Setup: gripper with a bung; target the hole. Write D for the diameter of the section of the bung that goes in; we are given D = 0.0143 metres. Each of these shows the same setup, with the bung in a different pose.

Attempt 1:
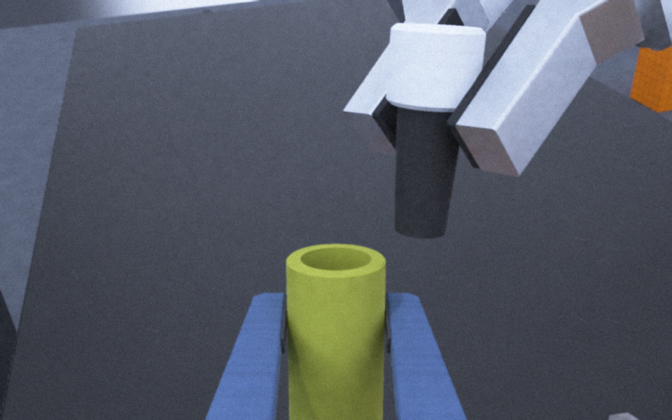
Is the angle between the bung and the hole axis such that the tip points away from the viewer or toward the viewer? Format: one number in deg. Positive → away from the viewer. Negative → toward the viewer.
3
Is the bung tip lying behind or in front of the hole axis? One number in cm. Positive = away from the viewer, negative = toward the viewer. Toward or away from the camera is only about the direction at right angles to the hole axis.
1.60
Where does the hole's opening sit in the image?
(336, 258)
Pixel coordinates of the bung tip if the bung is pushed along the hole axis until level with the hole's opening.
(419, 238)

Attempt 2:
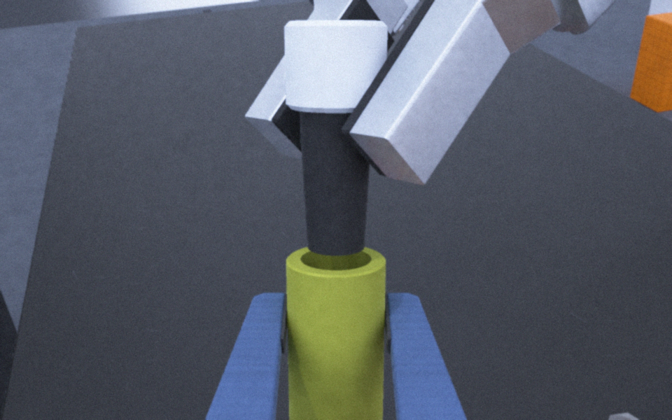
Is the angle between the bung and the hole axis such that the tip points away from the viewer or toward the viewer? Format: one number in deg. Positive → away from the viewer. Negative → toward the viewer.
0
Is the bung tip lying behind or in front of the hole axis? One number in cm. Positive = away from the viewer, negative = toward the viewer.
0.00
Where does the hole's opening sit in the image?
(336, 258)
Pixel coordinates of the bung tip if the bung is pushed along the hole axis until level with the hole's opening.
(336, 258)

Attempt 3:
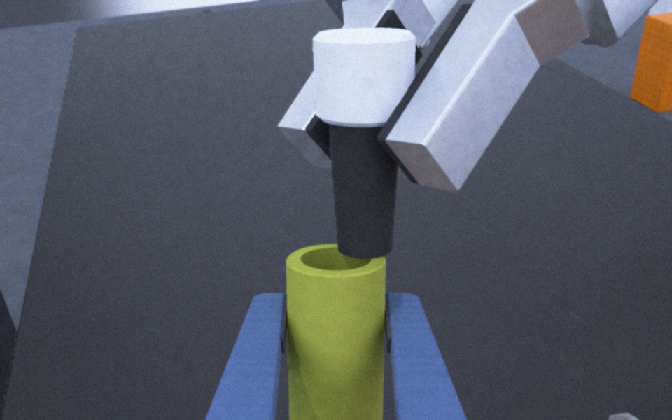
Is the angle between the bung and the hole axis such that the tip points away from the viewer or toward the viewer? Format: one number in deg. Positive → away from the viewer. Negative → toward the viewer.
6
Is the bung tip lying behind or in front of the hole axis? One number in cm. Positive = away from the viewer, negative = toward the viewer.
0.53
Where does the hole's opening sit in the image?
(336, 258)
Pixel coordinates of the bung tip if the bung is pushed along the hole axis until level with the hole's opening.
(364, 250)

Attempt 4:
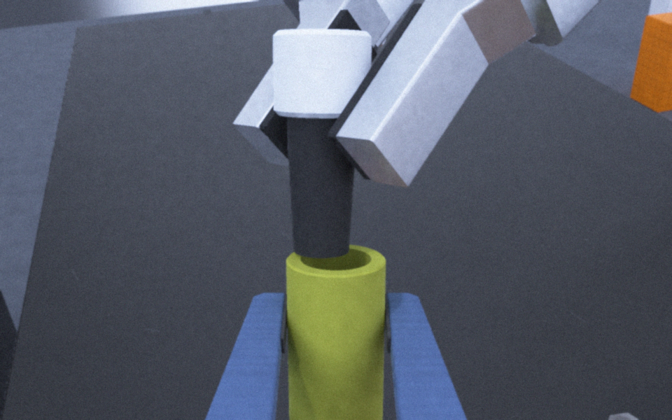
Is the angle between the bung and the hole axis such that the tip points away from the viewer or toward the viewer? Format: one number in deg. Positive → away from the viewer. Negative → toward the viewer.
-2
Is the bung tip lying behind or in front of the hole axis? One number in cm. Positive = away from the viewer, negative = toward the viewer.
0.32
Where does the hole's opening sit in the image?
(336, 258)
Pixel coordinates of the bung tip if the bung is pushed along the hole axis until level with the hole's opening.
(321, 253)

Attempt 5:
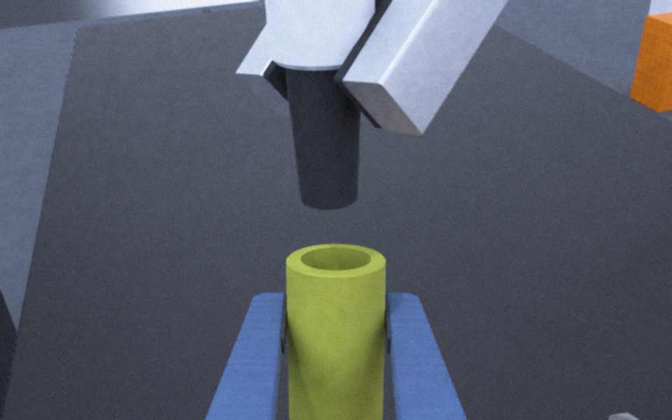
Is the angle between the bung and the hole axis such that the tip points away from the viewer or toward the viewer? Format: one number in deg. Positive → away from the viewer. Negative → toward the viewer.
12
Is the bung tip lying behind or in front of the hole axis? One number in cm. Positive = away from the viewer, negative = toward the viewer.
0.15
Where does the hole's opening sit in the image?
(336, 258)
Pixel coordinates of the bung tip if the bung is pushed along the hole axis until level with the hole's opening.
(329, 256)

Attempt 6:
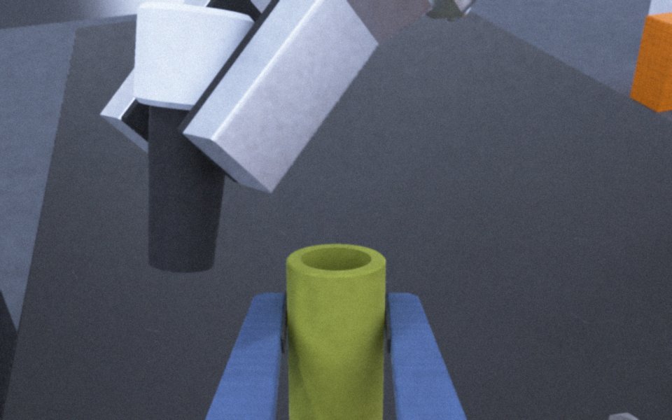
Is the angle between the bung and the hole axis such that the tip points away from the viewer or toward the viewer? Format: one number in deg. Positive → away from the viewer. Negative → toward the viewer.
-3
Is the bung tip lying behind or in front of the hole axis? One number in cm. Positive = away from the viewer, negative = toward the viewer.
-1.24
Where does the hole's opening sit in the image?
(336, 258)
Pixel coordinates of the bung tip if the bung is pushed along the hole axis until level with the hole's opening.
(182, 285)

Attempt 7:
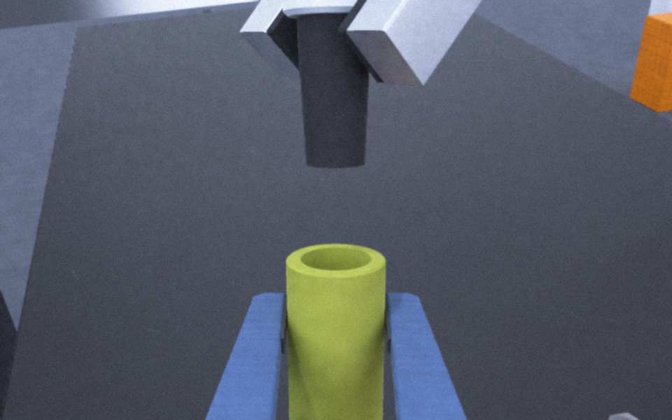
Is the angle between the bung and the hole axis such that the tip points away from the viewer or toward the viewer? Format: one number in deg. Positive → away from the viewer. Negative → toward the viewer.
-3
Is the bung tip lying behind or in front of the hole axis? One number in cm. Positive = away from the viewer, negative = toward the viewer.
0.02
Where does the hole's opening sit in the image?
(336, 258)
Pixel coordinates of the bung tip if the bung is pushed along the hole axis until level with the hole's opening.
(335, 258)

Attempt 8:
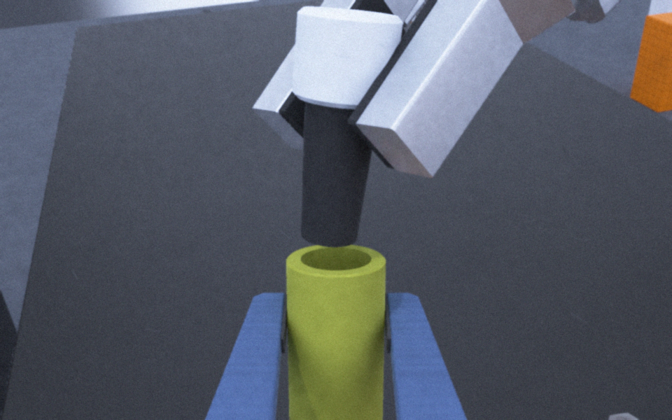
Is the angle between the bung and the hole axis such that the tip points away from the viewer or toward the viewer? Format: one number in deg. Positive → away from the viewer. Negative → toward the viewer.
5
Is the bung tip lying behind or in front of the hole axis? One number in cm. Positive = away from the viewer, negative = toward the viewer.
0.11
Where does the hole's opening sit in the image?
(336, 258)
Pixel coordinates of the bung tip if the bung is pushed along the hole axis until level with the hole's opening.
(329, 256)
